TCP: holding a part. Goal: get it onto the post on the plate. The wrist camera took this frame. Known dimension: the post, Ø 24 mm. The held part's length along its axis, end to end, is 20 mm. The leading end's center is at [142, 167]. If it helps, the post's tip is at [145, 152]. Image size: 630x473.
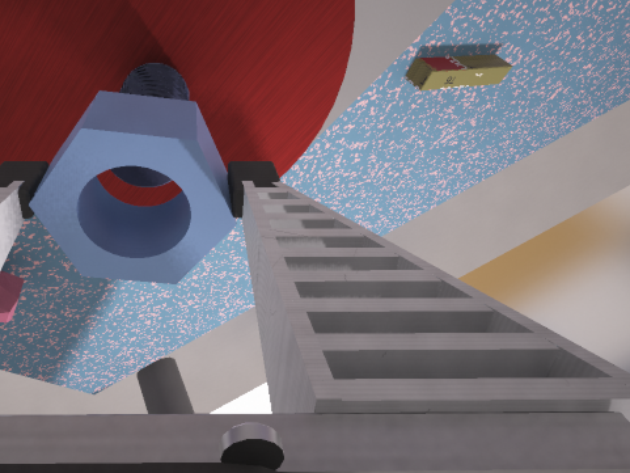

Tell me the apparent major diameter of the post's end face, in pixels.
81 px
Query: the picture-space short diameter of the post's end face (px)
71 px
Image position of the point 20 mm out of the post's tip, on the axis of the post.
[138, 194]
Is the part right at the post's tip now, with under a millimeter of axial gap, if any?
no
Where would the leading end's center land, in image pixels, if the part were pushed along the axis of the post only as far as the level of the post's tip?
[145, 152]
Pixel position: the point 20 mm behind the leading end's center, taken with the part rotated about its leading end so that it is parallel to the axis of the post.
[134, 214]
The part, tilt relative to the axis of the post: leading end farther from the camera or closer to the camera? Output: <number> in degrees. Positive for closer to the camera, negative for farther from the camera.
0
